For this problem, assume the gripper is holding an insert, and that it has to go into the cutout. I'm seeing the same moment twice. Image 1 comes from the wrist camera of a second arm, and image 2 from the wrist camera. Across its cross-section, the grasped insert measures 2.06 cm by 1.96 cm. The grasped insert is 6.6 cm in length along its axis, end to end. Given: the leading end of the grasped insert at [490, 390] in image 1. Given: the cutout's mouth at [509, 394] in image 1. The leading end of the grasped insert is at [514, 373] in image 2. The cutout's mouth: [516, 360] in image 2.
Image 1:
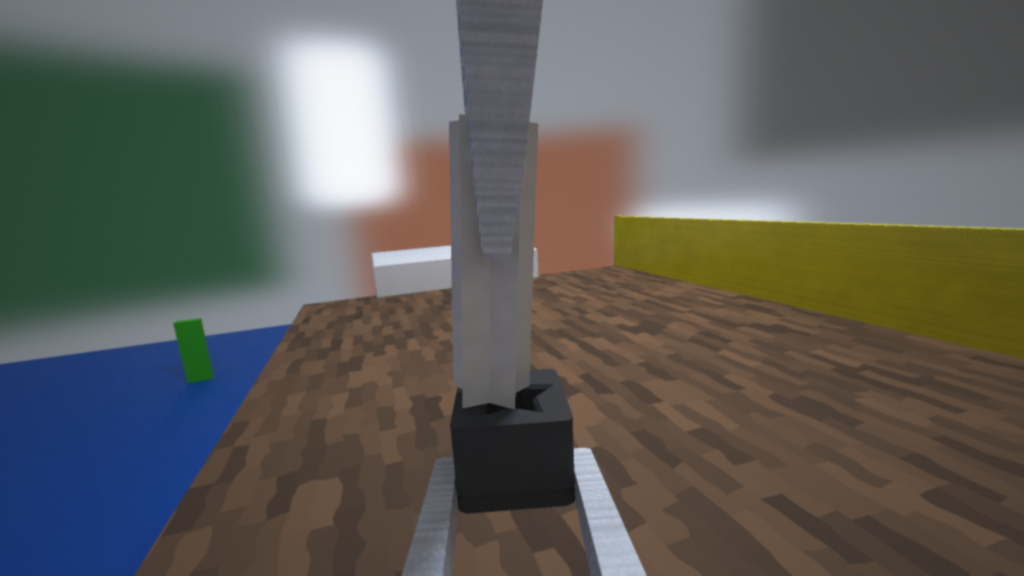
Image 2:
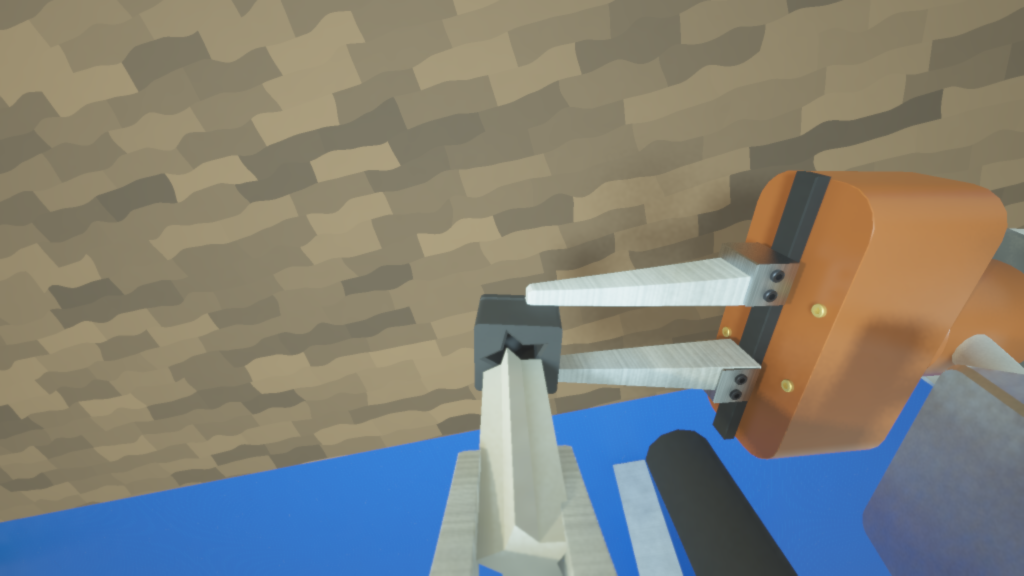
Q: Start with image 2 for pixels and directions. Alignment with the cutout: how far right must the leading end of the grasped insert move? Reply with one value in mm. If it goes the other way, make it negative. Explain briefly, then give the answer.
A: Tip at [514, 373], cutout at [516, 360]
Gap along the axis ≈ 1.1 mm
Pushed straight in, it lands at [514, 371]
Its miss has a component of 2.1 px left
Scale that way ≈ 2.85 px/mm
Offset = 2.1 / 2.85 = 0.7 mm
Answer: +0.7
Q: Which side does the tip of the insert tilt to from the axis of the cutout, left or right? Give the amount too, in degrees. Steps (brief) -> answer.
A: Tip at [514, 373]
50 mm back along its center line: [522, 493]
If it were straight, that would be at [509, 504]
The difference has a component of 12.5 px right
At about 4.18 px/mm, that's 12.5 / 4.18 = 3.0 mm
Its back end leans asin(3.0 / 50) = 3° that way, so its tip points left
Answer: left, 3°
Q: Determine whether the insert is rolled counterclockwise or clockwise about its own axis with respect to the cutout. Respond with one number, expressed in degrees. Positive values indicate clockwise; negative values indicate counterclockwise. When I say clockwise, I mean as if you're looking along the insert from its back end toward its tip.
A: +3
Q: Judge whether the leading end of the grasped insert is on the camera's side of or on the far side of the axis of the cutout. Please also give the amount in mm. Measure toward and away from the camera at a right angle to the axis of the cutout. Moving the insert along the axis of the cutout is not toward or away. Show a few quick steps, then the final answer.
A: Image 2: tip at [514, 373], cutout at [516, 360]
Image 1: tip at [490, 390], cutout at [509, 394]
Let g be the gap along the axis, d the offset away from image 2's camera, and s the offset to the right in image 2
s ≈ -0.7 mm
In image 2 it looks 4.6 mm out along the axis: 0.59 g + 0.81 d = 4.6
In image 1 it looks 1.3 mm out along the axis: 0.9 g - 0.01 d - 0.44 s = 1.3
Solving: g = 1.2 mm, d = 4.8 mm
Answer: far side, 4.8 mm
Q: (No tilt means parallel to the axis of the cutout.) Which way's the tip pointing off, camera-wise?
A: Away from the camera.
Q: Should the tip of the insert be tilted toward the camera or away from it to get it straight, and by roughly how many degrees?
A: Toward the camera, 4°
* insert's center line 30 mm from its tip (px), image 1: [491, 280]
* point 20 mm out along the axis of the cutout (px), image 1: [504, 321]
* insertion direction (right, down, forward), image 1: [0.06, 0.98, 0.20]
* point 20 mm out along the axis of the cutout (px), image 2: [515, 400]
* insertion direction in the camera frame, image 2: [0.03, -0.44, 0.90]
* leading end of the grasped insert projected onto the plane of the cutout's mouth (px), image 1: [490, 394]
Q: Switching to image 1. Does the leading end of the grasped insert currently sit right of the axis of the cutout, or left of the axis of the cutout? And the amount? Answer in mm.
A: left, 4.9 mm
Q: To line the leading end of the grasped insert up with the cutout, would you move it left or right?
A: right
